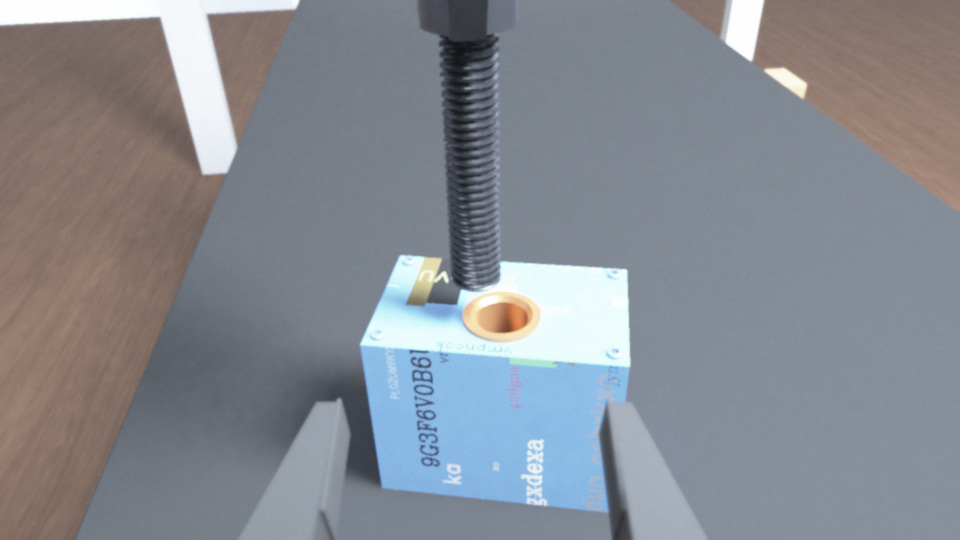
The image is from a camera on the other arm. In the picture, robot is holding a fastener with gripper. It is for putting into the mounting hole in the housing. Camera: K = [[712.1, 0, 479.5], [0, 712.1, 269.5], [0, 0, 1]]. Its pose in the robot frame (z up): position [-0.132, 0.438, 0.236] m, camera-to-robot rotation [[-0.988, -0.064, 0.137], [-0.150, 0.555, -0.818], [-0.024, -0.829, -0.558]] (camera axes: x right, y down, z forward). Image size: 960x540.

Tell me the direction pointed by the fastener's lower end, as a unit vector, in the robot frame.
[0.00, 0.00, -1.00]

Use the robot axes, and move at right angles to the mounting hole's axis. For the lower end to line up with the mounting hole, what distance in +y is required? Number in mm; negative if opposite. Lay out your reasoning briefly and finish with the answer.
Move right ≈ 9.8 mm, along [-0.99, -0.15, 0.00]
Move away from the camera ≈ -0.1 mm, along [0.15, -0.99, 0.00]
y: 9.8 × -0.15 + -0.1 × -0.99 = -1.4 mm
Final answer: -1.4

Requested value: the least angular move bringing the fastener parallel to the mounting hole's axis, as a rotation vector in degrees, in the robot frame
[0, 0, 0]

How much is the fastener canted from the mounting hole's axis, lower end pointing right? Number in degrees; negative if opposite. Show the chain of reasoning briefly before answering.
Lower end at [476, 278]
50 mm back along its center line: [472, 162]
If it were straight, that would be at [472, 162]
The difference has a component of 0.0 px right
At about 2.84 px/mm, that's 0.0 / 2.84 = 0.0 mm
Its upper end leans asin(0.0 / 50) = 0° that way
Final answer: 0

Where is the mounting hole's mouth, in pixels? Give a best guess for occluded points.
[501, 313]

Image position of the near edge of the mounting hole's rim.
[502, 330]

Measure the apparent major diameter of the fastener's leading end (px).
46

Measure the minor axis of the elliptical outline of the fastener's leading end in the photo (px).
26

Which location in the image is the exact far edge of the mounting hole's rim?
[501, 298]

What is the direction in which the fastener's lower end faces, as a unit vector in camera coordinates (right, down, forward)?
[0.02, 0.83, 0.56]

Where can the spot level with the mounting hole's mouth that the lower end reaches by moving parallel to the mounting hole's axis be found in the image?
[477, 314]
